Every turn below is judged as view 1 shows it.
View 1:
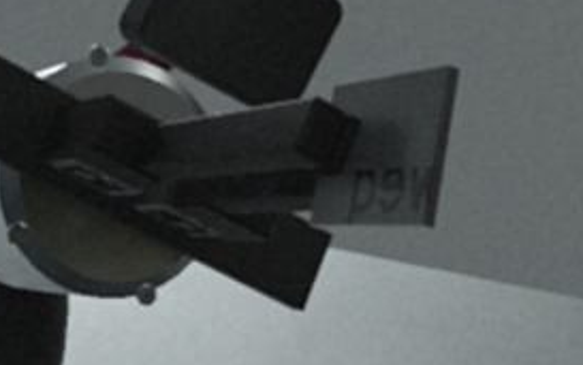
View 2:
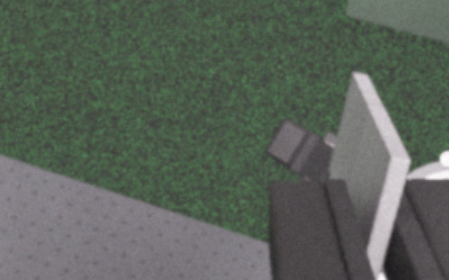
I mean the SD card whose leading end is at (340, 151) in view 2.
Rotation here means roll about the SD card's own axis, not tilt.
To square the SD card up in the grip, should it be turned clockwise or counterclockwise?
Clockwise
